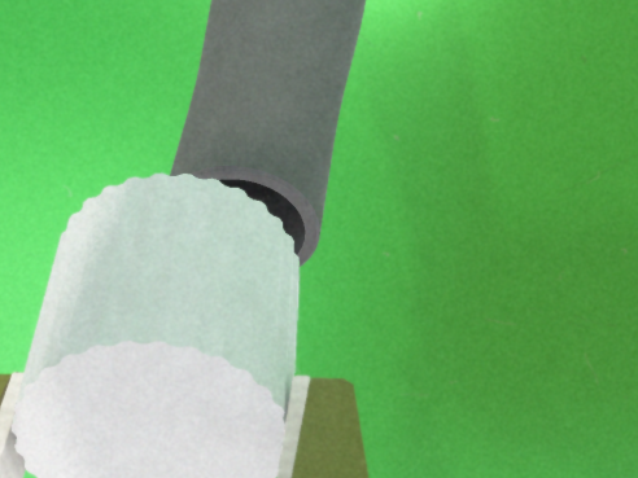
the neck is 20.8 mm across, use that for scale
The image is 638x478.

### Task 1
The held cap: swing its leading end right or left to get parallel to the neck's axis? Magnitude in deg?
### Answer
right, 4°
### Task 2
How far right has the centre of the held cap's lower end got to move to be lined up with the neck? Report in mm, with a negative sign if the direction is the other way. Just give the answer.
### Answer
5.9
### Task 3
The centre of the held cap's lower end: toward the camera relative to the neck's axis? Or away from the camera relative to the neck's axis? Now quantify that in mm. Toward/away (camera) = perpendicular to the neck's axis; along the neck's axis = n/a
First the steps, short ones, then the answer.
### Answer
Leading end at (179, 267), neck at (239, 227)
Gap along the axis ≈ 17.5 mm
Pushed straight on, it lands at (206, 165)
Its miss has a component of 53.1 px toward the camera
Scale that way ≈ 5.63 px/mm
Offset = 53.1 / 5.63 = 9.4 mm
Final answer: toward, 9.4 mm
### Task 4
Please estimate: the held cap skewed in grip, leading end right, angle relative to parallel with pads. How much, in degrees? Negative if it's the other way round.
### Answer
-5
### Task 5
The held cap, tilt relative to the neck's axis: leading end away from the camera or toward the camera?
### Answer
away
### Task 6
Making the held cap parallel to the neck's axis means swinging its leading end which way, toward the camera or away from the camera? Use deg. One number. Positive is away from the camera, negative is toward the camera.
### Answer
-6
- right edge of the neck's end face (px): (314, 244)
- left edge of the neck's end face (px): (163, 210)
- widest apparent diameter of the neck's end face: 155 px
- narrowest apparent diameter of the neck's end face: 108 px
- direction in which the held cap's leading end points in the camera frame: [-0.02, -0.59, 0.81]
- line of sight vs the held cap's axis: 42°
